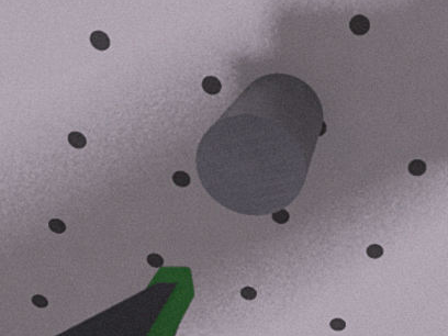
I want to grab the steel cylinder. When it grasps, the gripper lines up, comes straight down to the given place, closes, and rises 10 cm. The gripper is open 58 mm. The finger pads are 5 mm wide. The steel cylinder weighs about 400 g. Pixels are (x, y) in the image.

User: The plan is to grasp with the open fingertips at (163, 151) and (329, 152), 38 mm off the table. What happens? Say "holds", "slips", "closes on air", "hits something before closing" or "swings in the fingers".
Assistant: holds
